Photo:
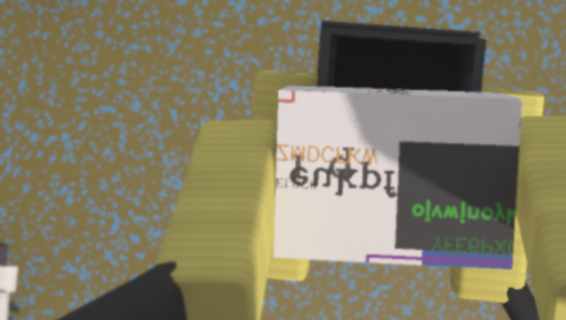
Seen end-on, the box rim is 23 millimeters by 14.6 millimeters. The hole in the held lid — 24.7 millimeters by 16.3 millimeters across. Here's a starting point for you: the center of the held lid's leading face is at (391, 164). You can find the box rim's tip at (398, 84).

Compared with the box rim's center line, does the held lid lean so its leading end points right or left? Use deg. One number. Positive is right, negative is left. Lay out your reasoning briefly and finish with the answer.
Leading end at (391, 164)
10 mm back along its center line: (393, 174)
If it were straight, that would be at (392, 174)
The difference has a component of 1.3 px right
At about 7.9 px/mm, that's 1.3 / 7.9 = 0.2 mm
Its rear end leans asin(0.2 / 10) = 1° that way, so its leading end points left
=> -1
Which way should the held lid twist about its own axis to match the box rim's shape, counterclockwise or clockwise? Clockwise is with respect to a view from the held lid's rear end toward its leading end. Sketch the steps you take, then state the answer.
Across its leading end, its midline runs from (286, 160) to (498, 168)
Matched to the box rim, that would run from (286, 155) to (498, 173)
So it's rolled about 3° counterclockwise
=> clockwise
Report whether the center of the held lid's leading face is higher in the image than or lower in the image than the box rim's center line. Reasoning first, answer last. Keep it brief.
Leading end at (391, 164), box rim at (398, 84)
Gap along the axis ≈ 3.3 mm
Pushed straight on, it lands at (390, 161)
Its miss has a component of 76.7 px down in the image
Scale that way ≈ 7.04 px/mm
Offset = 76.7 / 7.04 = 10.9 mm
=> lower
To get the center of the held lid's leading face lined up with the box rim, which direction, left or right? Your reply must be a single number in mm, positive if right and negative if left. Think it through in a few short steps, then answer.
Leading end at (391, 164), box rim at (398, 84)
Gap along the axis ≈ 3.3 mm
Pushed straight on, it lands at (390, 161)
Its miss has a component of 7.0 px left
Scale that way ≈ 7.12 px/mm
Offset = 7.0 / 7.12 = 1.0 mm
=> 1.0
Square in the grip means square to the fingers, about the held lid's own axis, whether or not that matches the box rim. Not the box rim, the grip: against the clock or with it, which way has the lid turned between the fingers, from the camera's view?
with
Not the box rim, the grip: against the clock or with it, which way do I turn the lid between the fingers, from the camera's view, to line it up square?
against
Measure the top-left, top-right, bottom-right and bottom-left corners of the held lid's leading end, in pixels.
(288, 85), (502, 93), (494, 243), (284, 233)
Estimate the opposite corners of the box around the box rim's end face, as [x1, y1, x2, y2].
[313, 26, 486, 143]
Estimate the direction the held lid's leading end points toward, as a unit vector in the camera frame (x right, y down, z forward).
[0.10, -0.09, 0.99]
